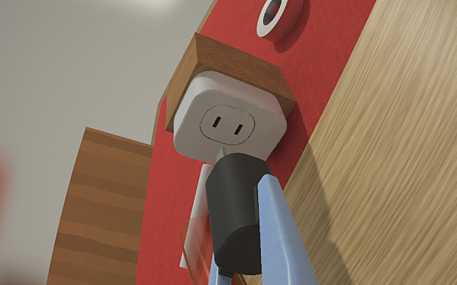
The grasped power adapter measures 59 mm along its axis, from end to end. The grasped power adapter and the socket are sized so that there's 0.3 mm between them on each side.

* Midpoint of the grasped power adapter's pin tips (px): (232, 155)
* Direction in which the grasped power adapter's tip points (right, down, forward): [-0.14, -0.67, 0.73]
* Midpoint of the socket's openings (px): (227, 125)
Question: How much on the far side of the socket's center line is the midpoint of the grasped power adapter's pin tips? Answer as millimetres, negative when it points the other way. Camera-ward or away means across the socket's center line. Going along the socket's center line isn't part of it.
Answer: 2
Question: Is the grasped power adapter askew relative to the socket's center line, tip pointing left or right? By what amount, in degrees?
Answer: 1.4 degrees left
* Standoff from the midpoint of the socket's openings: 22 mm
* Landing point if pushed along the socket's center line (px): (227, 129)
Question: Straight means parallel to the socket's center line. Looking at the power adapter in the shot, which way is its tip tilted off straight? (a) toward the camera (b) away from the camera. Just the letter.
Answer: b
